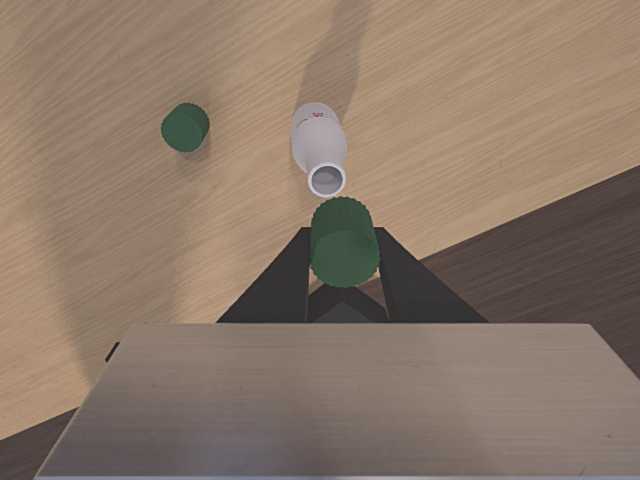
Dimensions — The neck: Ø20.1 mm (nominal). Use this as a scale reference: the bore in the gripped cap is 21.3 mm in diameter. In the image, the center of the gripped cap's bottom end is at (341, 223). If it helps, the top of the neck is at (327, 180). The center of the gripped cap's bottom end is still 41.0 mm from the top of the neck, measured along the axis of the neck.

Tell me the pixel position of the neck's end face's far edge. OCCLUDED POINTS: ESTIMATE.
(330, 196)
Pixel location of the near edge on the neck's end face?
(323, 163)
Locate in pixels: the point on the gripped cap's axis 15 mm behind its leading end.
(343, 243)
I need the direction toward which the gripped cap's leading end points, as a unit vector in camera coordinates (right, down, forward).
[0.00, -0.55, 0.84]
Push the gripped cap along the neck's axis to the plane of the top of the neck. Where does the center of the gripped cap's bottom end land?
(330, 180)
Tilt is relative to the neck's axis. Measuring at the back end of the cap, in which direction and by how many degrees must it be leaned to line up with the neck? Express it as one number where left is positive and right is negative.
-4°
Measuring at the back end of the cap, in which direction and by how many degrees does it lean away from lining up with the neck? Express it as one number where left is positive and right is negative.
+4°
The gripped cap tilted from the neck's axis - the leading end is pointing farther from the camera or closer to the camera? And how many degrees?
4° farther
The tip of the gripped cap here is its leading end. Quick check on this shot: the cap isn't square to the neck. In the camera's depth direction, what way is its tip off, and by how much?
Away from the camera, 4°
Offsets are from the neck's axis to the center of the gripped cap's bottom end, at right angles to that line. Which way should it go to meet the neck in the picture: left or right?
Left
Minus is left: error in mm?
2 mm
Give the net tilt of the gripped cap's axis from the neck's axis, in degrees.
6
